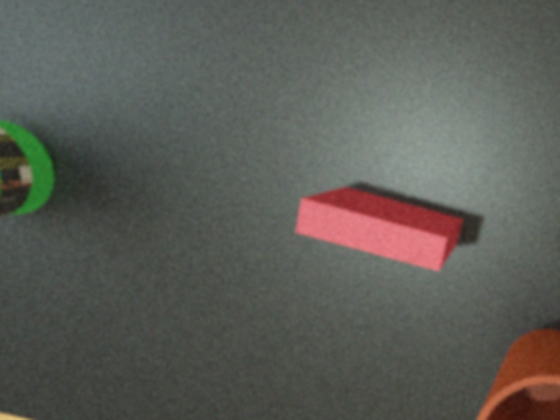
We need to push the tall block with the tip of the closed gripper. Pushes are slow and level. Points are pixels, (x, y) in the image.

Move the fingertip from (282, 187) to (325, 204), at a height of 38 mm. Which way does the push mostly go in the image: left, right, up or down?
right

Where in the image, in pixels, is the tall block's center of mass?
(387, 225)

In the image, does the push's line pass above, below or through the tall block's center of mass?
Through it

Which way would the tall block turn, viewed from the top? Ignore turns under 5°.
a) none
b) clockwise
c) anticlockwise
a
